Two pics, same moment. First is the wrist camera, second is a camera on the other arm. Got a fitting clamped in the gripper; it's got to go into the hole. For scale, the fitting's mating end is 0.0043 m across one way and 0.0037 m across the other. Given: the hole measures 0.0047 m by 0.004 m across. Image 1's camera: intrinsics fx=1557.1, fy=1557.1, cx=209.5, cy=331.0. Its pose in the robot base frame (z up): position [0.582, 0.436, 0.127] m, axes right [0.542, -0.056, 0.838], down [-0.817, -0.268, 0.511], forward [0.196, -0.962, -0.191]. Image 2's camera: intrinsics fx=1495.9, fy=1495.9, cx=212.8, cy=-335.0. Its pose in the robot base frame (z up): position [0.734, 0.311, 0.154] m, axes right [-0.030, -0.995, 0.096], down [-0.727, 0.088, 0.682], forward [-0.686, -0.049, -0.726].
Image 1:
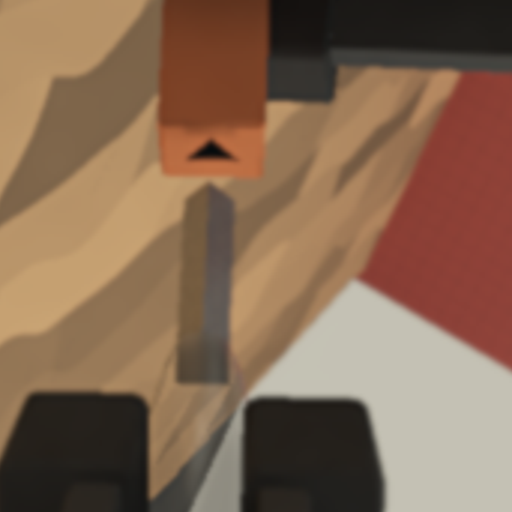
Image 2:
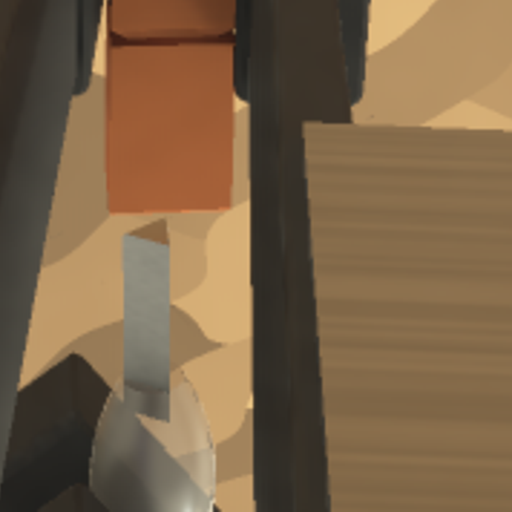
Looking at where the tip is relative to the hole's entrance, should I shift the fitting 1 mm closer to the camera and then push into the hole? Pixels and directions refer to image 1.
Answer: Not yet. That move goes the wrong way. Shift the fitting 1 mm farther from the camera. Then push it straight in.

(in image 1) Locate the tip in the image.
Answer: (209, 192)

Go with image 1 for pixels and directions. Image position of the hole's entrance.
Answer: (211, 153)

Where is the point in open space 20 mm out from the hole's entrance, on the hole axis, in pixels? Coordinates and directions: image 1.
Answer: (204, 375)

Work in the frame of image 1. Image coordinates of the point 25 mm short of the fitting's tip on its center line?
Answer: (196, 485)

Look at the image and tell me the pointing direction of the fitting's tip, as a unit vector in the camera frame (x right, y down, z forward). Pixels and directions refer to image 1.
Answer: [0.04, -0.94, 0.35]

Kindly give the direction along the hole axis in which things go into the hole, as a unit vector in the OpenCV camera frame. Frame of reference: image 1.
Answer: [0.03, -0.93, 0.36]

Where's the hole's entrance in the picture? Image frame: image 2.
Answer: (165, 185)

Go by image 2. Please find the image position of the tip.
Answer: (153, 232)

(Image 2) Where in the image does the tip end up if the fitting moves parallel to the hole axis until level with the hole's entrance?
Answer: (154, 185)

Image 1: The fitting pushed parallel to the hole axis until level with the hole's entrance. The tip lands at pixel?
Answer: (210, 147)

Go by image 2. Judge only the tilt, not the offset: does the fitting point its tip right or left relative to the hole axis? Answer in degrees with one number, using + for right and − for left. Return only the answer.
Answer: -1
